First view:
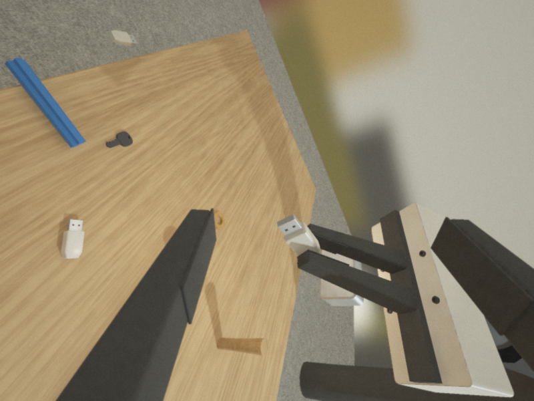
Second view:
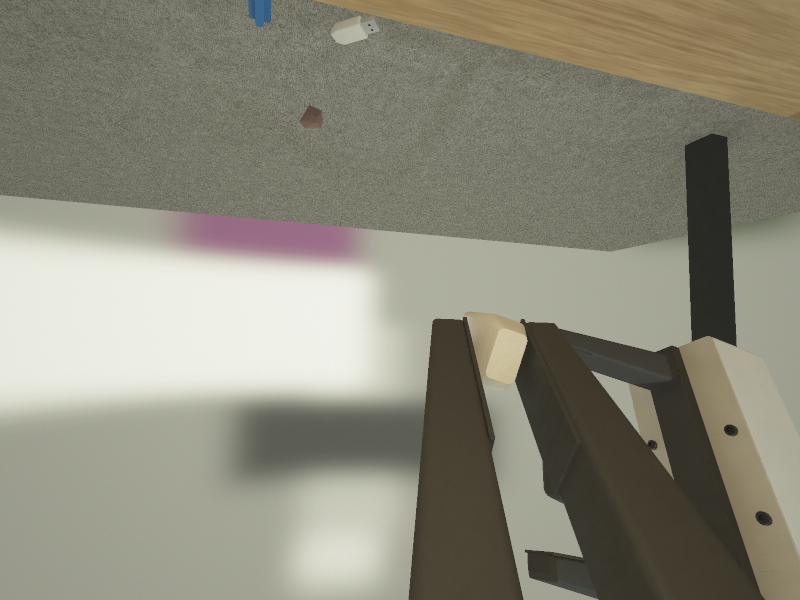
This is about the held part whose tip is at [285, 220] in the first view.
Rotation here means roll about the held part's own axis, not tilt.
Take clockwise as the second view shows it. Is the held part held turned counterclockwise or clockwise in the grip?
Clockwise
